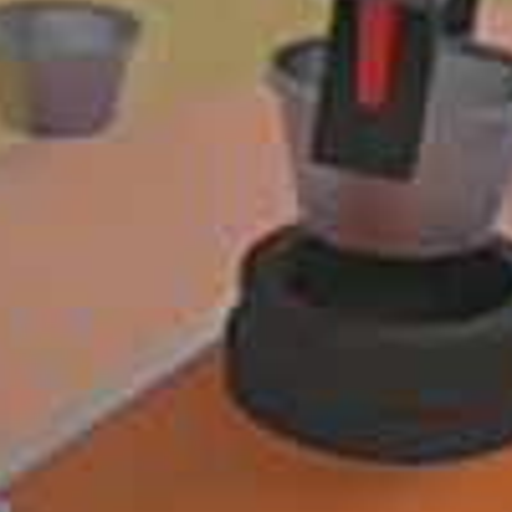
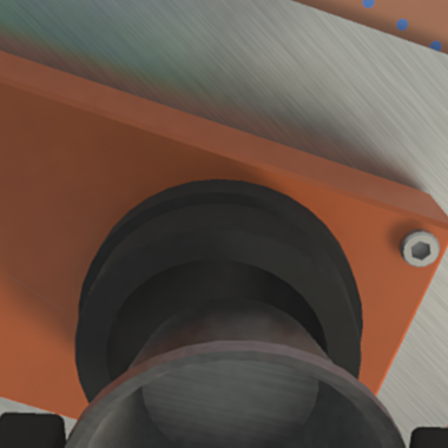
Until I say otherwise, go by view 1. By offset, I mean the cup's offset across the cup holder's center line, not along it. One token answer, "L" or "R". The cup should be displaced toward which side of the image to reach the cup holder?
R
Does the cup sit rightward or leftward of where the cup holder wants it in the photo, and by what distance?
Leftward, 0.6 mm
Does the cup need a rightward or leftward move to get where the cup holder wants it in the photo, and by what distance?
Rightward, 0.6 mm
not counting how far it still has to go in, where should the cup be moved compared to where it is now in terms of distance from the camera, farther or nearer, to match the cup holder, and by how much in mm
nearer, 2.5 mm
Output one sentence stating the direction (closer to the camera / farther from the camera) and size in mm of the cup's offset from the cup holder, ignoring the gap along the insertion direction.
The cup is 2.5 mm farther from the camera.
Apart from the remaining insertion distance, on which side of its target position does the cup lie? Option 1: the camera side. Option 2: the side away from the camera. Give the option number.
2
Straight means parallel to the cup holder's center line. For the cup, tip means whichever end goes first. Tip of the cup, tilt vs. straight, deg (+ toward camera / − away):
3°
